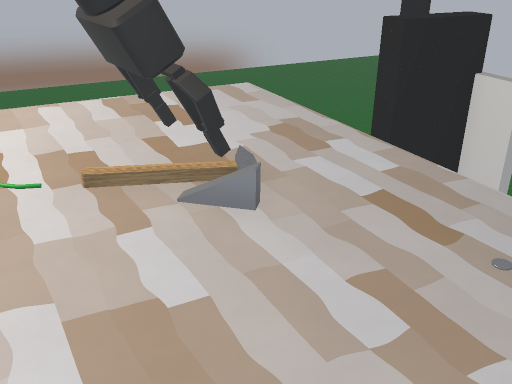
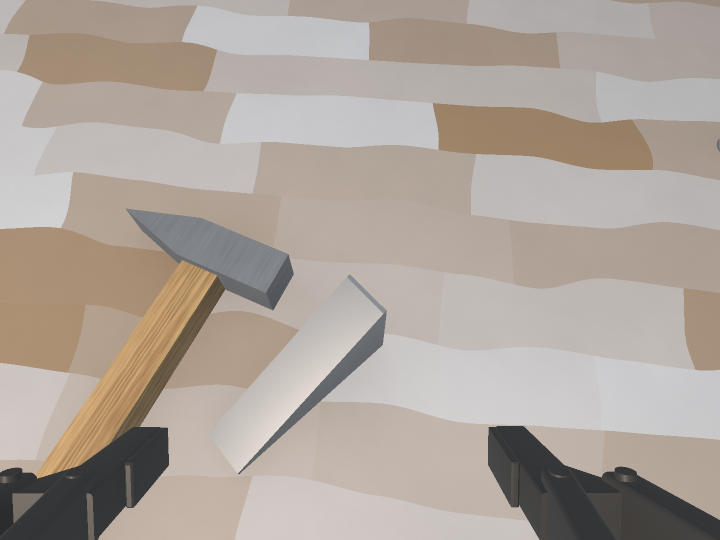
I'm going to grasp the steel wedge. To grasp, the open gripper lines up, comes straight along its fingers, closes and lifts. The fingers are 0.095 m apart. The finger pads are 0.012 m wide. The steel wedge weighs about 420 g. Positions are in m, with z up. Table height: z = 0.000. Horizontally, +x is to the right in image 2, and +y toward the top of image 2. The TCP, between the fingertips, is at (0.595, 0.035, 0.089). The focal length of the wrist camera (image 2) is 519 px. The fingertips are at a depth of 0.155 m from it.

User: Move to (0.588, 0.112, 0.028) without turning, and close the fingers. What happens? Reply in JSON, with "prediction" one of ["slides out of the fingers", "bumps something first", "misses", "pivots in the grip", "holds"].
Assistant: {"prediction": "slides out of the fingers"}

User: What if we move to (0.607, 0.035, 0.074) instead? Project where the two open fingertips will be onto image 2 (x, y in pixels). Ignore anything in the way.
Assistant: (223, 452) and (515, 451)

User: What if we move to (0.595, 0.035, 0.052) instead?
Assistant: (203, 459) and (465, 459)

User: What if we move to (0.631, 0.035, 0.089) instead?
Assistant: (289, 446) and (608, 445)

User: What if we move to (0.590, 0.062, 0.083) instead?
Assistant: (175, 361) and (460, 360)

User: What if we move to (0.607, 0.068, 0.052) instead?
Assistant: (246, 368) and (489, 368)

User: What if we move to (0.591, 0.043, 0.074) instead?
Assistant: (178, 426) and (465, 425)

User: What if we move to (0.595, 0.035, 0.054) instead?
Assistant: (201, 458) and (466, 458)

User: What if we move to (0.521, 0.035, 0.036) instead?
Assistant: (28, 464) and (270, 463)
